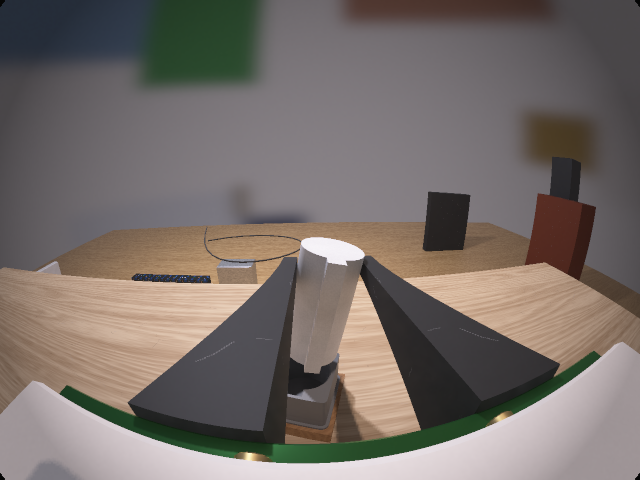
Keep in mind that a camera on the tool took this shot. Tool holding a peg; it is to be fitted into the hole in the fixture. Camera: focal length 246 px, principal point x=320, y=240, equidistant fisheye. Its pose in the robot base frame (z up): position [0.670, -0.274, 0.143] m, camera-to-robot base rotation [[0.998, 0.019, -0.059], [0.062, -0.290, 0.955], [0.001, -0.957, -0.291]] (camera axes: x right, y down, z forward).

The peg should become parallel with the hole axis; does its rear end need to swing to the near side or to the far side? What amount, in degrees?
6° to the far side

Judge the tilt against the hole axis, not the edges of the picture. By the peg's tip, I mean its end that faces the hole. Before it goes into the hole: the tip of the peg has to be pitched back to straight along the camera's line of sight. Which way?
Toward the lens

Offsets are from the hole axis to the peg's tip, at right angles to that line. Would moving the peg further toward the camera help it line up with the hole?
Yes

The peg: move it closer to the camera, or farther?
Closer

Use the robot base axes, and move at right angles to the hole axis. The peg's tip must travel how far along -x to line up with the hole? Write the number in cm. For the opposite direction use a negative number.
0.44

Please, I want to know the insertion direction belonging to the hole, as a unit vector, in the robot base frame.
[-0.02, -0.11, -0.99]

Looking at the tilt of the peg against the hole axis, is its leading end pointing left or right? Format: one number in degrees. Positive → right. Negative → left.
-9

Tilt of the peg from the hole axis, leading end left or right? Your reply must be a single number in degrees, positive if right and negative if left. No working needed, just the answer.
-9

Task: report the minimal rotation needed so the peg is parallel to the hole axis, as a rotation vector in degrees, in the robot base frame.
[-5, -9, 1]

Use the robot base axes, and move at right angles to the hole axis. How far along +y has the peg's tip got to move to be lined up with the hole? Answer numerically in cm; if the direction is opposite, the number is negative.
-0.62

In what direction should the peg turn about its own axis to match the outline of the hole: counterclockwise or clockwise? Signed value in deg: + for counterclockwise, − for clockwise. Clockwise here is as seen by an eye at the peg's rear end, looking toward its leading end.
-15

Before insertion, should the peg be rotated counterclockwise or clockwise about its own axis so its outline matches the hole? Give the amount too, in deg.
15° clockwise

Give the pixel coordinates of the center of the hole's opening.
x=302, y=370

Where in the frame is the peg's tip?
x=311, y=348

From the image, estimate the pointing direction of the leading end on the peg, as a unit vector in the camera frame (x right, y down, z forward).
[-0.18, 0.94, 0.28]

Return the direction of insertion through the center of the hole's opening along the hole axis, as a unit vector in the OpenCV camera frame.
[-0.03, 0.98, 0.18]

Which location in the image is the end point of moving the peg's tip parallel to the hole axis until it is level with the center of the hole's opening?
x=311, y=364

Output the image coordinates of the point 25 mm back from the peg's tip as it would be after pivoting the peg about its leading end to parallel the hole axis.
x=311, y=312
